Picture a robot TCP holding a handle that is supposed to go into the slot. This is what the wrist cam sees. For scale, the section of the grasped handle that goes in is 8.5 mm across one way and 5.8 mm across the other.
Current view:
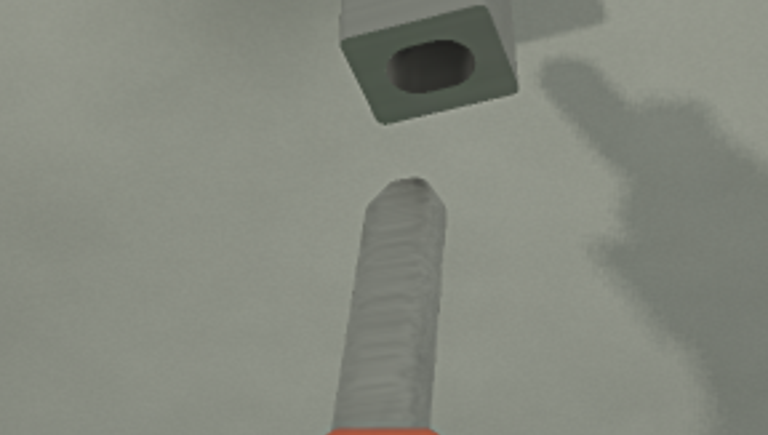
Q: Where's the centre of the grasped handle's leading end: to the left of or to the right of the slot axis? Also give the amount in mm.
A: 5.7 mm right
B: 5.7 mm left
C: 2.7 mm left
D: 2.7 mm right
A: C
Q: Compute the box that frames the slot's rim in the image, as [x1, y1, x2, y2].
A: [386, 39, 475, 93]
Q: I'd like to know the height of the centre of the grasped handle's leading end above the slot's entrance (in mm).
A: 17.8 mm
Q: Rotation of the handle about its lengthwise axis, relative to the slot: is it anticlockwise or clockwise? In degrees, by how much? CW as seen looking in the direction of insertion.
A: Clockwise, 4°
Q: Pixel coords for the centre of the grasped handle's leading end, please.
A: (408,192)
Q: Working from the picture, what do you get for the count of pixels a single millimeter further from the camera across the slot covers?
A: 6.4
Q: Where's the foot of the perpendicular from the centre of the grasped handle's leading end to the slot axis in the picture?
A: (434,186)
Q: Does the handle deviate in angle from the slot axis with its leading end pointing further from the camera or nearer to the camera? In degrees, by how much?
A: Further, 13°
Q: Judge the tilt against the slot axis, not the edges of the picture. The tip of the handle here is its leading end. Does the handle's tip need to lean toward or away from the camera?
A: It needs to lean toward the camera.
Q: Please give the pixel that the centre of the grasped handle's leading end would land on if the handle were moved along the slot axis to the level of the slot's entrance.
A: (406,73)
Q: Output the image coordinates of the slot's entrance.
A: (430,67)
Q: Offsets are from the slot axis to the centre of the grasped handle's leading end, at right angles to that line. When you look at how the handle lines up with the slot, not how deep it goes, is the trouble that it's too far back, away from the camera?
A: Yes
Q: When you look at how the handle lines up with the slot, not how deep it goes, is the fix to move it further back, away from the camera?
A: No
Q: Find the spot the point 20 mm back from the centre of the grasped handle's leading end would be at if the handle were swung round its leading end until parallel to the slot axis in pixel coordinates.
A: (411,352)
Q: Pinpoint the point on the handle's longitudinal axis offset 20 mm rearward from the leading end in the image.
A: (393,319)
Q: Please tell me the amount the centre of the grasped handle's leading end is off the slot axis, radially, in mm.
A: 2.9 mm
